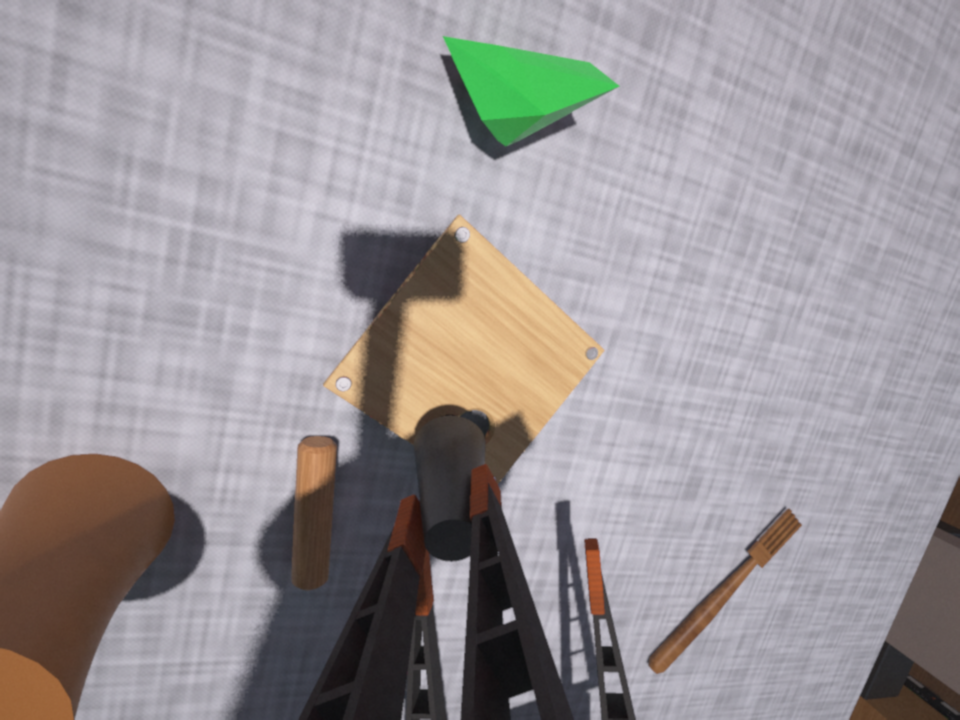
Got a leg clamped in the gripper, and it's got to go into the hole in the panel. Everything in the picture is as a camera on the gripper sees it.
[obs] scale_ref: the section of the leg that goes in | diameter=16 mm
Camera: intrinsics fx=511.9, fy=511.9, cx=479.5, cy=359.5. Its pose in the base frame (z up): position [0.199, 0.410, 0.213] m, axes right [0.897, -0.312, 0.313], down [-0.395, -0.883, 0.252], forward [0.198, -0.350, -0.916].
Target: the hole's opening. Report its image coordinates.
[473, 429]
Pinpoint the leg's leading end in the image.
[449, 429]
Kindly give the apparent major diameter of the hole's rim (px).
39 px
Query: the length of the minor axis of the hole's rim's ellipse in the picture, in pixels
34 px
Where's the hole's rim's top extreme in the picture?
[473, 411]
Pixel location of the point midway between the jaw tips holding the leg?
[450, 495]
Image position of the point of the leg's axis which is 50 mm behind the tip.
[451, 511]
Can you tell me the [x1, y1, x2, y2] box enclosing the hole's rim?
[455, 411, 491, 447]
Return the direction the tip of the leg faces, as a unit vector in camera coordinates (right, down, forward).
[-0.07, -0.42, 0.90]
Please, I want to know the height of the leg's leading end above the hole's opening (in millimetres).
5.1 mm
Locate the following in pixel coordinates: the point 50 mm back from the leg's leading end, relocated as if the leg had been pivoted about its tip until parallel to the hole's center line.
[487, 485]
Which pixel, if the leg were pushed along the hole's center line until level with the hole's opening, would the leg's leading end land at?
[446, 425]
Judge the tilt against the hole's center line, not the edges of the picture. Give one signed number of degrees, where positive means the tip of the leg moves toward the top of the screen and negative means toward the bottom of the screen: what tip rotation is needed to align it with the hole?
-10
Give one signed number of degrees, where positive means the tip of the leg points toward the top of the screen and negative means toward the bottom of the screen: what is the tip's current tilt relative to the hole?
10
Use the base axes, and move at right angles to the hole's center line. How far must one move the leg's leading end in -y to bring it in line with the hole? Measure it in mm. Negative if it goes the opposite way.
7.5
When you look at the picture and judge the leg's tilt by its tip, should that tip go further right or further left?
The tip should go further left.
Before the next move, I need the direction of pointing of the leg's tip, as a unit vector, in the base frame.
[0.28, 0.08, -0.96]
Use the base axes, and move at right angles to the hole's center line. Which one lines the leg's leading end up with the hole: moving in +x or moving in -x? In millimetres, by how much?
+x, 10.5 mm
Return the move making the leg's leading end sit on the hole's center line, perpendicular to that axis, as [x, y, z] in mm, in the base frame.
[10.5, -7.5, 0.0]
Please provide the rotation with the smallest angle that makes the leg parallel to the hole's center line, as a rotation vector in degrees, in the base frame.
[-5, 17, 0]
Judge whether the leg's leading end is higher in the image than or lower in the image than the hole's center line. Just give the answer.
Higher
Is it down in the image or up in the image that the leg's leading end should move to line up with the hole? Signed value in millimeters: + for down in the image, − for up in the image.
3.6
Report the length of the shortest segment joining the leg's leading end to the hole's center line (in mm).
12.9 mm
